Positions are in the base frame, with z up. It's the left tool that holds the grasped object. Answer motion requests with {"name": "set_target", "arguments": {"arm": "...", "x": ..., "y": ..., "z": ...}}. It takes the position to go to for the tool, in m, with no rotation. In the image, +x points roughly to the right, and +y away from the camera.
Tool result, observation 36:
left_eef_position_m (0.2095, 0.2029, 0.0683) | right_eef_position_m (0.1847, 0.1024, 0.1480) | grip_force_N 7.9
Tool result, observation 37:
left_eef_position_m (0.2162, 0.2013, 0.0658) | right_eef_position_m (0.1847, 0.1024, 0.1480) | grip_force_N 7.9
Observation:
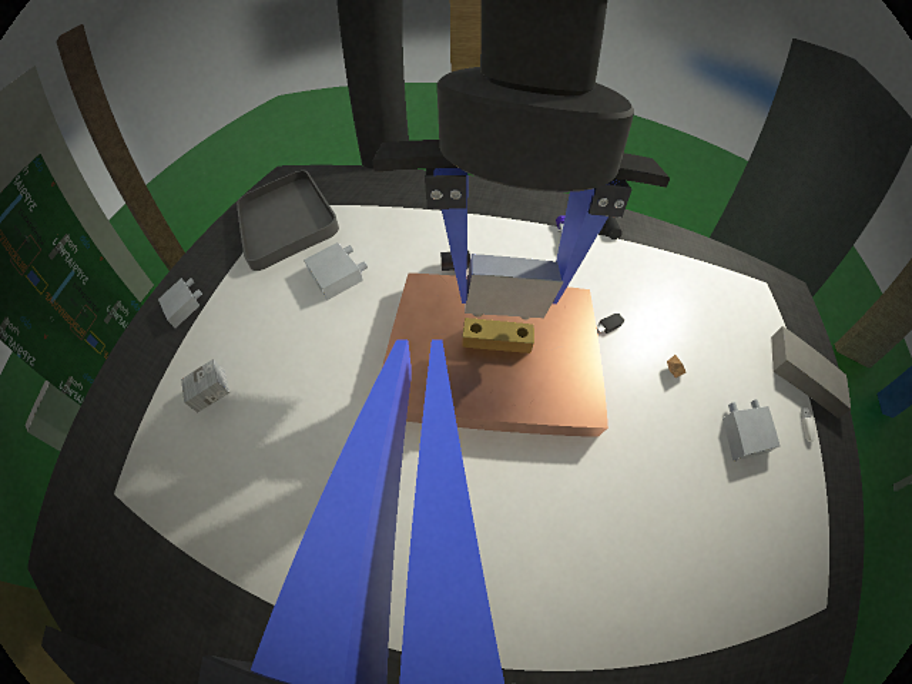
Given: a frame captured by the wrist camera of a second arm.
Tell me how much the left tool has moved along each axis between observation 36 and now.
(0.0067, -0.0016, -0.0025)

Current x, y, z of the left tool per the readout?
(0.2162, 0.2013, 0.0658)

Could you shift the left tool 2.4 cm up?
{"name": "set_target", "arguments": {"arm": "left", "x": 0.2162, "y": 0.2013, "z": 0.0898}}
